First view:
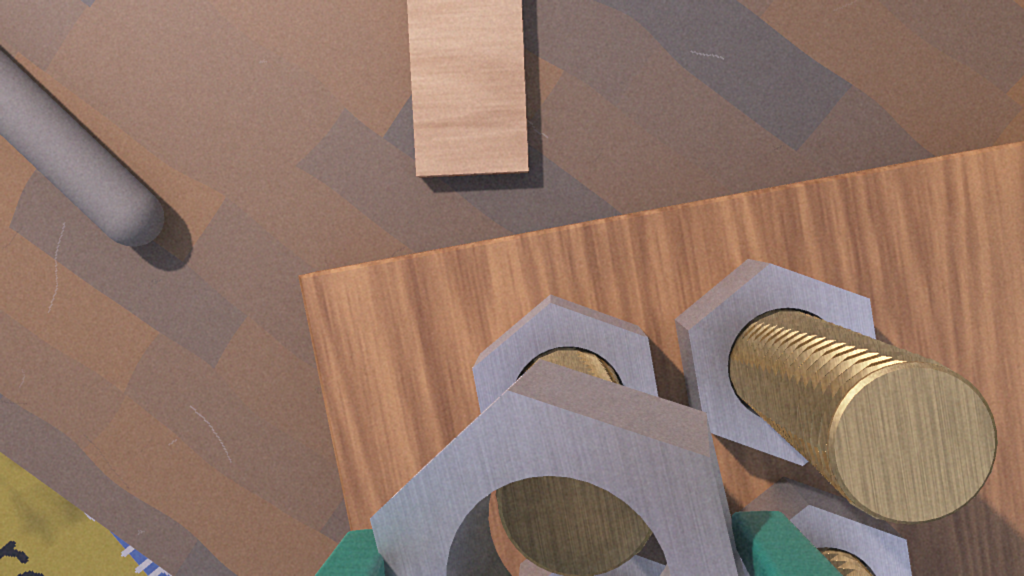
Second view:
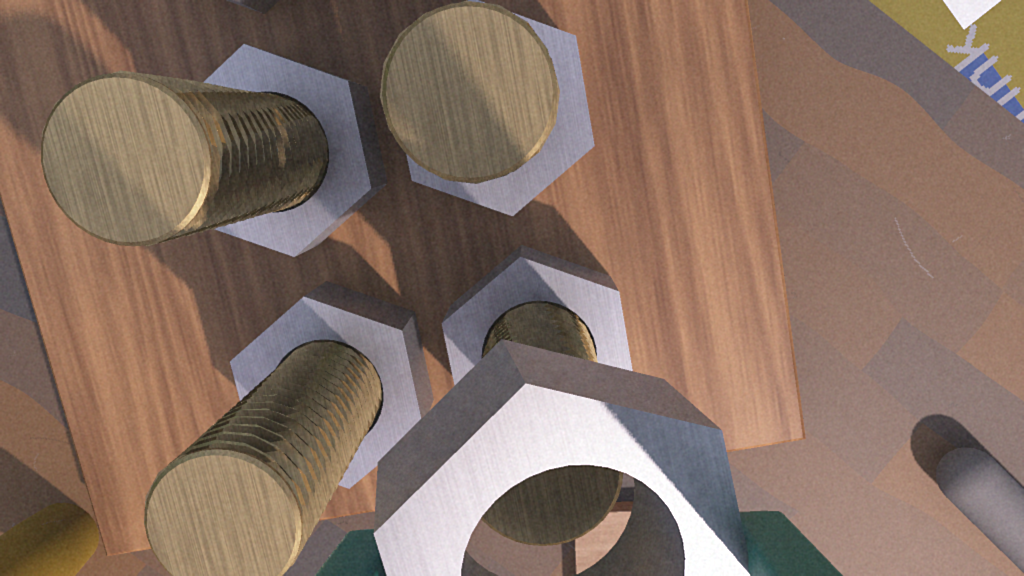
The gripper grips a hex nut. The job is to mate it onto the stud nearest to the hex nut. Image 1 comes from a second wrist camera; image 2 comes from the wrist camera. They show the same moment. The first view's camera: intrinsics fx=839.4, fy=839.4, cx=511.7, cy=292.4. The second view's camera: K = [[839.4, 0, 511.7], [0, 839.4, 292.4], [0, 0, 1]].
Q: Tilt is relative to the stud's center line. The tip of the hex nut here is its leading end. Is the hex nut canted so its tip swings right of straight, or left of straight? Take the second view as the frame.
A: Left
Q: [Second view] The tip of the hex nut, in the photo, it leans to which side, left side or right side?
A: left
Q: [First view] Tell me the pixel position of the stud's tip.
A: (578, 500)
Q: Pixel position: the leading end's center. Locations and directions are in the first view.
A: (579, 520)
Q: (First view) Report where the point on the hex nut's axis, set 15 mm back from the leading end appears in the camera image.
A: (563, 567)
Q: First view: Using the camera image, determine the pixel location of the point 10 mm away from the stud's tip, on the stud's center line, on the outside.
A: (580, 526)
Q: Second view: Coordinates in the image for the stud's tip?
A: (542, 472)
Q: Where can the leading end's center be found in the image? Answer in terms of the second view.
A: (542, 496)
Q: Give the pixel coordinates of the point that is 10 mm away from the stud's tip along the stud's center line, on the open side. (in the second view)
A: (543, 502)
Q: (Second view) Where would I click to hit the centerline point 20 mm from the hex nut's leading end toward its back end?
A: (574, 571)
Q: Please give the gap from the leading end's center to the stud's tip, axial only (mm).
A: 7.9 mm
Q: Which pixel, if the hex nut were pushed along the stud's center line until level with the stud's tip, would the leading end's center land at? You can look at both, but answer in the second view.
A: (542, 472)
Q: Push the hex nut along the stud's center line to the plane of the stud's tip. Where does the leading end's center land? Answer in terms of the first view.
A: (578, 500)
